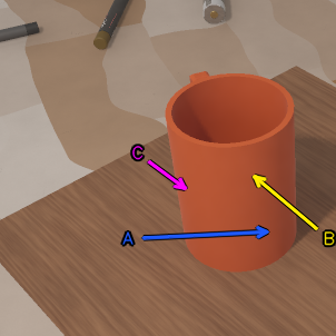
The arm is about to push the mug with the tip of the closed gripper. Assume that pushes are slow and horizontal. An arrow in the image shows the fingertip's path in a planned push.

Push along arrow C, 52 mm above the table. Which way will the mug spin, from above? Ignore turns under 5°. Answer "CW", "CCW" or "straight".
CCW
